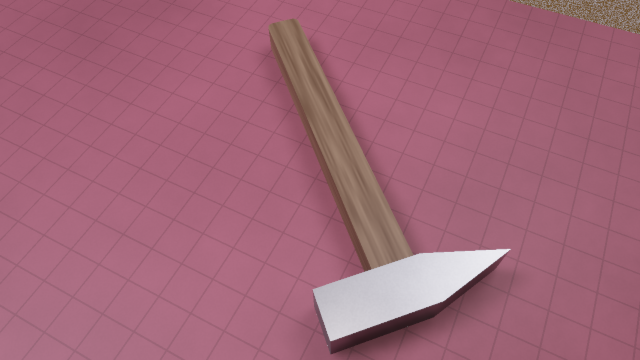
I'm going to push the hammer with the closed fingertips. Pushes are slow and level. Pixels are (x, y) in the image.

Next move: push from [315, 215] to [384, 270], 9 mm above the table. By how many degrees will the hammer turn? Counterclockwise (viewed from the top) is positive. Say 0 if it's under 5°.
-23
